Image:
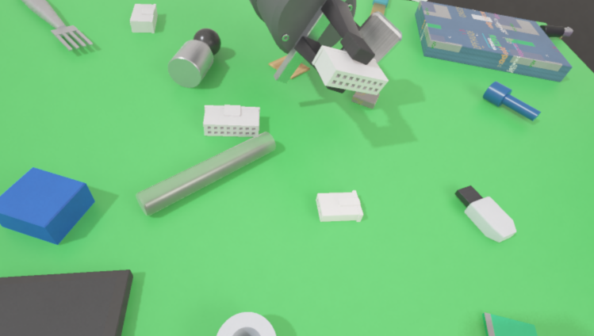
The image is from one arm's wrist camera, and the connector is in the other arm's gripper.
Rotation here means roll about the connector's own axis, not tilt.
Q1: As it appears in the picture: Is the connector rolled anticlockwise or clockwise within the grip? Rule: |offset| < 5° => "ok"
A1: anticlockwise
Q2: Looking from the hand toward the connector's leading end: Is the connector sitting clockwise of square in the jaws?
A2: yes
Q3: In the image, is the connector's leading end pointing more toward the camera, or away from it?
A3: toward
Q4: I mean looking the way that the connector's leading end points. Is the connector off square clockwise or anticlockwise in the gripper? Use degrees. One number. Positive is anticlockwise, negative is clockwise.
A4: -9
